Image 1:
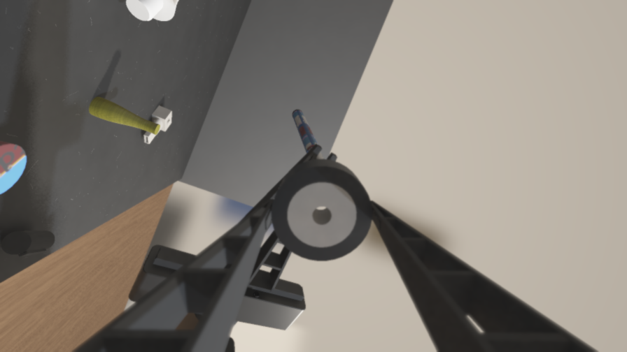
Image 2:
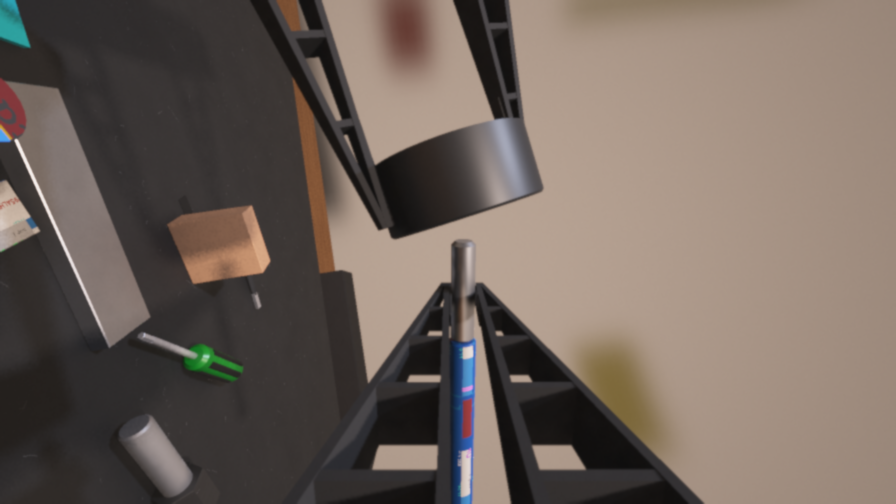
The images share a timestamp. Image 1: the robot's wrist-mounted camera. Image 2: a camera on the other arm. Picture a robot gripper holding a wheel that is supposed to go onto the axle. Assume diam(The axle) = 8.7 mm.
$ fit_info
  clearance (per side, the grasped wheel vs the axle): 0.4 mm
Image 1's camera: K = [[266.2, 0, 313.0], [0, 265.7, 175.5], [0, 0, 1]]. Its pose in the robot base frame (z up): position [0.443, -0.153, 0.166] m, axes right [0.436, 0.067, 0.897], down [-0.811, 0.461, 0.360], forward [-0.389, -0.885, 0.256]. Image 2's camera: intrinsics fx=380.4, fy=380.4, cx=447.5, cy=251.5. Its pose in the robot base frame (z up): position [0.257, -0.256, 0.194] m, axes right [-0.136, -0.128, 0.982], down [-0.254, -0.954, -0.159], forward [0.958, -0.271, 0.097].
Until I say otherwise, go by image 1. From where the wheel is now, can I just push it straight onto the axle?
No. Swing the wheel's tail end 4° right and 20° farther from the camera, pivoting on its leading end. Move the wheel 0.0074 m right and 0.0062 m closer to the camera. Then guide it straight on.
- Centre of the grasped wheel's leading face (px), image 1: [320, 201]
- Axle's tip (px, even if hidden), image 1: [325, 179]
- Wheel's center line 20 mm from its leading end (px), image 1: [321, 214]
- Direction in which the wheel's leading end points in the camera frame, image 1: [0.00, -0.23, 0.97]
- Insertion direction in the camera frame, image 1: [-0.19, -0.50, 0.84]
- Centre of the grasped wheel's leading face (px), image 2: [466, 215]
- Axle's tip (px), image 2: [463, 240]
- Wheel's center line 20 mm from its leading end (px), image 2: [447, 154]
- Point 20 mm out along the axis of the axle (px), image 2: [464, 182]
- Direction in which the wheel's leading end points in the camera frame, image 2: [0.31, 0.95, 0.09]
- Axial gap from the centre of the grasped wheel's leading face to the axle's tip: 0.0103 m
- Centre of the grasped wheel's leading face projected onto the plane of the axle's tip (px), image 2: [466, 247]
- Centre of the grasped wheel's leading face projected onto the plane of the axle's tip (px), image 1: [317, 191]
